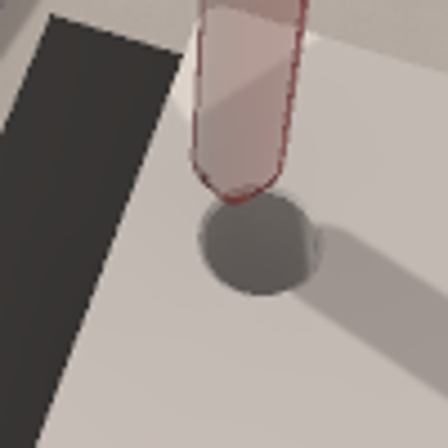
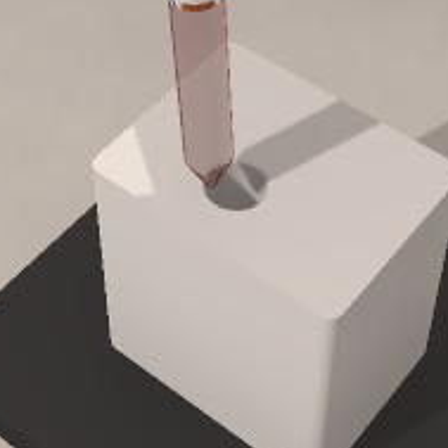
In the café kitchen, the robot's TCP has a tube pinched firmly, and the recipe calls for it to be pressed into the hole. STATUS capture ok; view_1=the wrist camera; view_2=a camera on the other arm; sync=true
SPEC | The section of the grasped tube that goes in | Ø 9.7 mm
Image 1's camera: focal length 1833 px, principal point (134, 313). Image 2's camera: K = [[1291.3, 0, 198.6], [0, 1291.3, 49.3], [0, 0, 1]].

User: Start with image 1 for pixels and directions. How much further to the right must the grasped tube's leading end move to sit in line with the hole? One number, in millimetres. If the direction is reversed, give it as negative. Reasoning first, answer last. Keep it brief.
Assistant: Tip at (233, 196), hole at (261, 240)
Gap along the axis ≈ 1.8 mm
Pushed straight in, it lands at (232, 204)
Its miss has a component of 35.2 px to the left
Scale that way ≈ 9.3 px/mm
Offset = 35.2 / 9.3 = 3.8 mm
So: 3.8

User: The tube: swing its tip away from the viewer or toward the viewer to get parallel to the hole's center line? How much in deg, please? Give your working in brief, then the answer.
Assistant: If it were straight, the tube would be seen about 27° from end-on
It's seen about 29° from end-on
Its upper end leans 29 - 27 = 2° away from the viewer, so its tip points toward the viewer
So: 2° away

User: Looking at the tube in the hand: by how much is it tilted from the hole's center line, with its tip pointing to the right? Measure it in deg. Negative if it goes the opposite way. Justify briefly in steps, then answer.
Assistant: Tip at (233, 196)
30 mm back along its center line: (249, 41)
If it were straight, that would be at (260, 51)
The difference has a component of 12.5 px to the left
At about 10.85 px/mm, that's 12.5 / 10.85 = 1.2 mm
Its upper end leans asin(1.2 / 30) = 2° that way, so its tip points to the right
So: 2

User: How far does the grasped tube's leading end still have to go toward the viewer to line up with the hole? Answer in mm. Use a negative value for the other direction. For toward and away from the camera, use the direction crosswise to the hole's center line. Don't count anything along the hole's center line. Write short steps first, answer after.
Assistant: Image 1: tip at (233, 196), hole at (261, 240)
Image 2: tip at (211, 183), hole at (236, 183)
Let g be the gap along the axis, d the offset away from image 1's camera, and s the offset to the right in image 1
s ≈ -3.8 mm
In image 1 it looks 4.0 mm out along the axis: 0.43 g + 0.9 d + 0.02 s = 4.0
In image 2 it looks 0.0 mm out along the axis: 0.64 g + 0.39 d + 0.67 s = 0.0
Solving: g = 1.7 mm, d = 3.7 mm
So: 3.7
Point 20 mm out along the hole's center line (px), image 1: (280, 153)
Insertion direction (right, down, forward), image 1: [-0.03, 0.39, 0.92]
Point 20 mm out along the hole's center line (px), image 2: (237, 115)
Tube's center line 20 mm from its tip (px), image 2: (205, 115)
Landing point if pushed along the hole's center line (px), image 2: (211, 189)

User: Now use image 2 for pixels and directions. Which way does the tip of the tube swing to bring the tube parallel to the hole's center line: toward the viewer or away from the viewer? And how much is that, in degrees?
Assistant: 1° toward
